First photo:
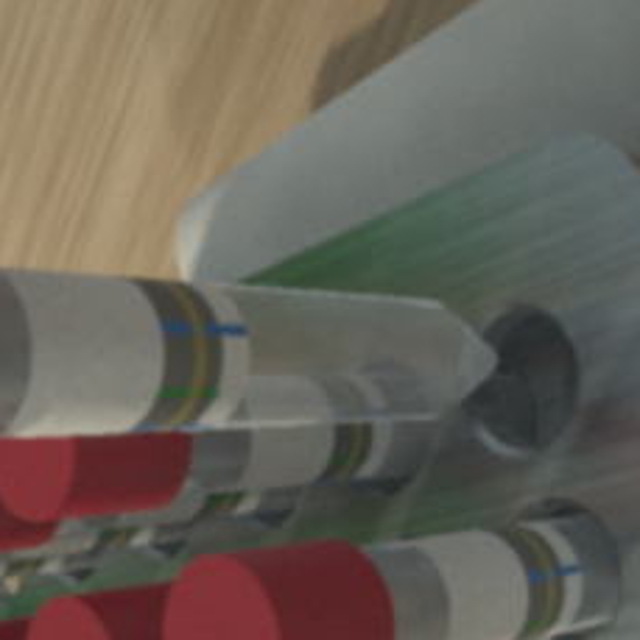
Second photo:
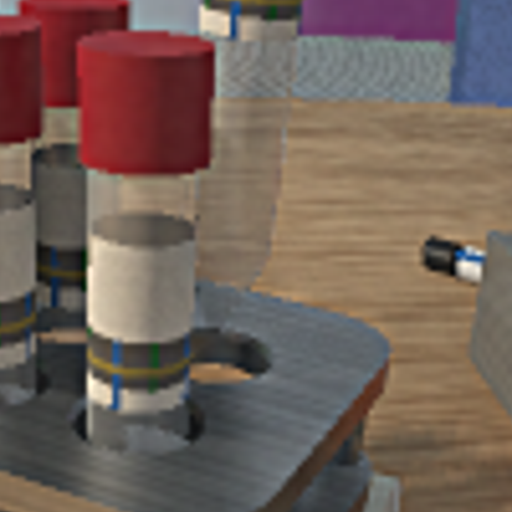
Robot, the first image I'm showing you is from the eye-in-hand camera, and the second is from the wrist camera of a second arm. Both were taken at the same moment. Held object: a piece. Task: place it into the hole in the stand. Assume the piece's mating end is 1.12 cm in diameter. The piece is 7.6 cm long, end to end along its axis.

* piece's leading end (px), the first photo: [485, 360]
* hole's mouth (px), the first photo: [516, 379]
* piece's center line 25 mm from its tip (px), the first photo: [310, 357]
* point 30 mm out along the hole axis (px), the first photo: [292, 383]
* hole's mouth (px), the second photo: [212, 353]
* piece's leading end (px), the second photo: [215, 322]
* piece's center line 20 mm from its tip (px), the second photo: [233, 173]
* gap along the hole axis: 3 mm
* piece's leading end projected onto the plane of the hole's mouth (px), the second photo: [213, 345]
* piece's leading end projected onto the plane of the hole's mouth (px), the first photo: [506, 361]

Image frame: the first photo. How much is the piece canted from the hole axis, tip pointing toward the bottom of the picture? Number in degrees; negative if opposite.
0.4

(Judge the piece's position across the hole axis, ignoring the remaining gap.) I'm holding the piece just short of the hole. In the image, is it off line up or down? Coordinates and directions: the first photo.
up

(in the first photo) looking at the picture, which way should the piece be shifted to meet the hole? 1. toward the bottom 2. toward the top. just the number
1

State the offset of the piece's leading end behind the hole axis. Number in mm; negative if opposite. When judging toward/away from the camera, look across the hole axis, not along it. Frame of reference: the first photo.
1

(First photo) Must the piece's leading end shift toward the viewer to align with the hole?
yes

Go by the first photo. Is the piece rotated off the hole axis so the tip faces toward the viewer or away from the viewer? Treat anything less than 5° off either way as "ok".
ok

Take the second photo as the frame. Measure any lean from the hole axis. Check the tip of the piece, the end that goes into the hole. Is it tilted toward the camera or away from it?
Away from it

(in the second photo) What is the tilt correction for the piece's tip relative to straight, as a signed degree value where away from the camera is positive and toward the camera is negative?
-2.0°

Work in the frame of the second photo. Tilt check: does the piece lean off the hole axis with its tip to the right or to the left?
left

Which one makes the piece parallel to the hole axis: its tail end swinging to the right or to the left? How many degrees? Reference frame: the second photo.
3.3° left

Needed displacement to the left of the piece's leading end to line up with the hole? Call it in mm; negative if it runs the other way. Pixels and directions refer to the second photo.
0
